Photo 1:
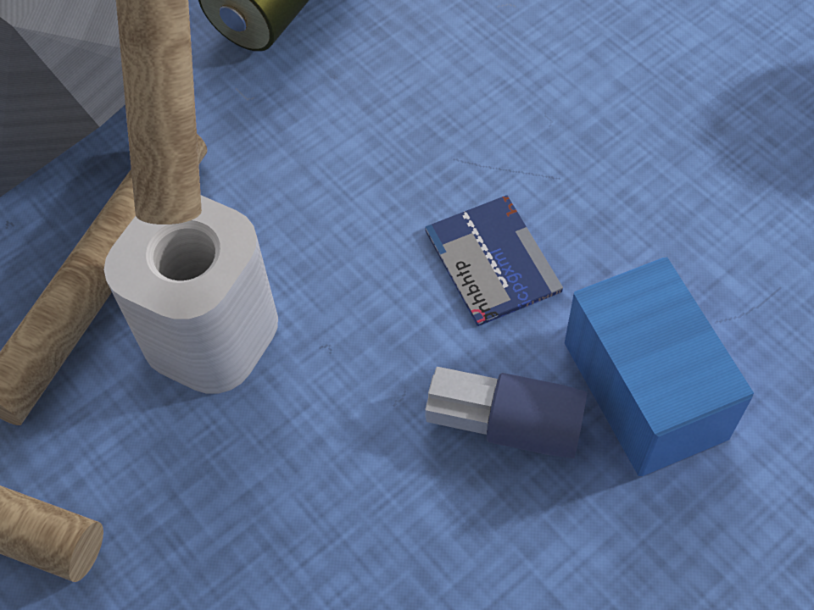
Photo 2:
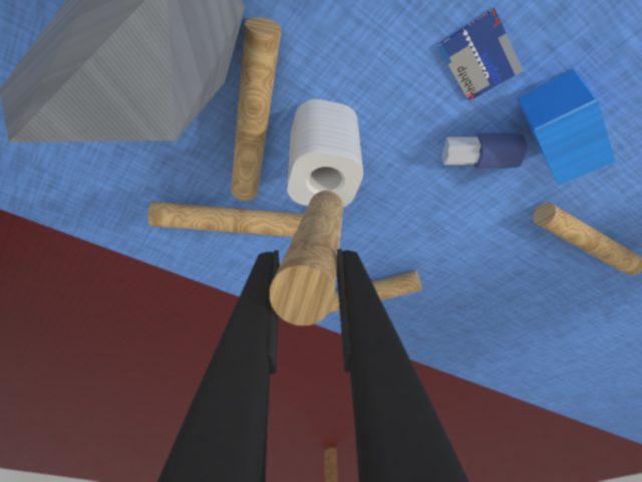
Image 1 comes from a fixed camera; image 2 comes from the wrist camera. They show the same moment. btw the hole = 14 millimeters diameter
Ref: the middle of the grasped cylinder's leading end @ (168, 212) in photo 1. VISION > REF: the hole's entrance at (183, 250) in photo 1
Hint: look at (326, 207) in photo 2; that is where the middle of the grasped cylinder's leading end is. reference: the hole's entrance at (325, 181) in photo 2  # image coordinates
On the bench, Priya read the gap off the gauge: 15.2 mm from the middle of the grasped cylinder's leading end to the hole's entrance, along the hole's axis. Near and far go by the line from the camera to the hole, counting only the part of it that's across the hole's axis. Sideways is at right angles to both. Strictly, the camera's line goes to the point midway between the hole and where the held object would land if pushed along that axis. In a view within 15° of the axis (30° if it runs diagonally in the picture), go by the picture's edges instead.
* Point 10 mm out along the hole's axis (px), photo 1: (173, 226)
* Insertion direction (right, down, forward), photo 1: [0.03, 0.50, 0.87]
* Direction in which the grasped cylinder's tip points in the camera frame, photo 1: [-0.02, 0.90, 0.44]
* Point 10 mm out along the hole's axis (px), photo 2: (325, 198)
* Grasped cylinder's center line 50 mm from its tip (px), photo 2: (316, 243)
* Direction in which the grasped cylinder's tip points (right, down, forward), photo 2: [0.08, -0.27, 0.96]
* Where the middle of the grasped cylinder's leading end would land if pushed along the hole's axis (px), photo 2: (325, 181)
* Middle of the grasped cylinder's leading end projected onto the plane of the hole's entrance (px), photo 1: (183, 250)
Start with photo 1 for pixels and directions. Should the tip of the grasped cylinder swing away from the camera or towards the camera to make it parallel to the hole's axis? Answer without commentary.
Away
